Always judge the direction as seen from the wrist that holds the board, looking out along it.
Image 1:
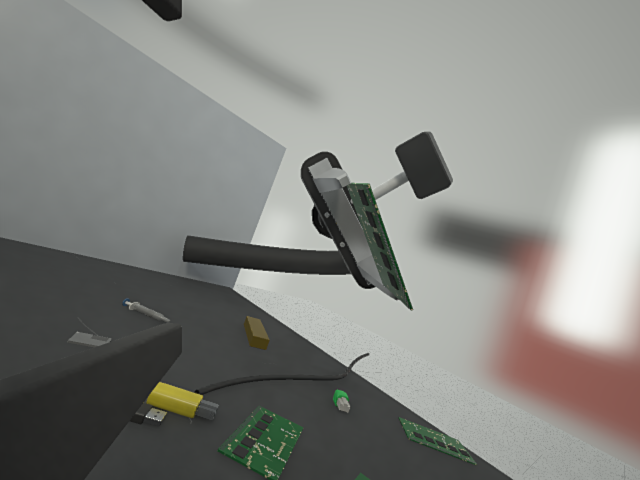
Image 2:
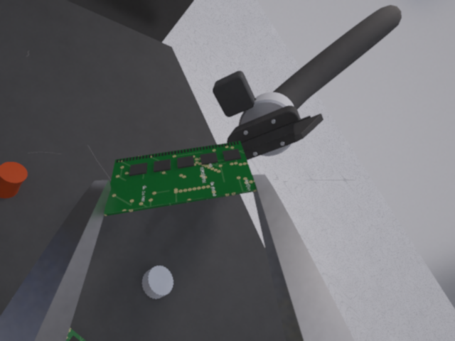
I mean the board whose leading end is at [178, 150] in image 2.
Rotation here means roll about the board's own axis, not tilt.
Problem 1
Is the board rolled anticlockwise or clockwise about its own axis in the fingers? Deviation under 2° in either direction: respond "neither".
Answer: anticlockwise

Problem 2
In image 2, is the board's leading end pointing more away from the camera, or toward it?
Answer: away

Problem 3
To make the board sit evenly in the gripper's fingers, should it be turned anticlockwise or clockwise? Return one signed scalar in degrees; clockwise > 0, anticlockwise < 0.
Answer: +5
